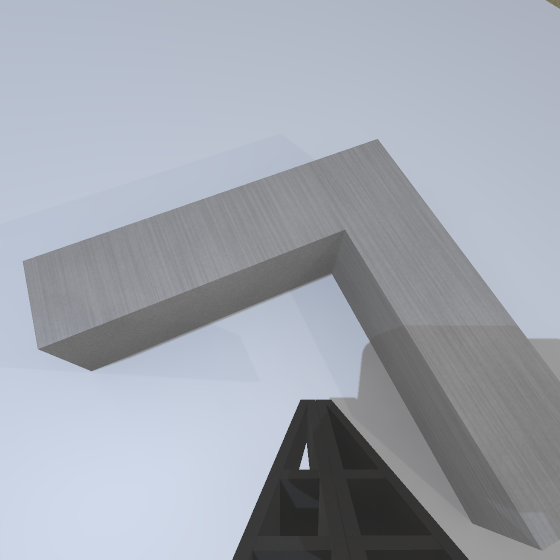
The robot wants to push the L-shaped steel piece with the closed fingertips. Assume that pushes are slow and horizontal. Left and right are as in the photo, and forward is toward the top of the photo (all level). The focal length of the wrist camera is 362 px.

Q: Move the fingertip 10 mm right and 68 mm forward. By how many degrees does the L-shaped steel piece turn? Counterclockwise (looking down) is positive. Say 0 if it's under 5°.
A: 0
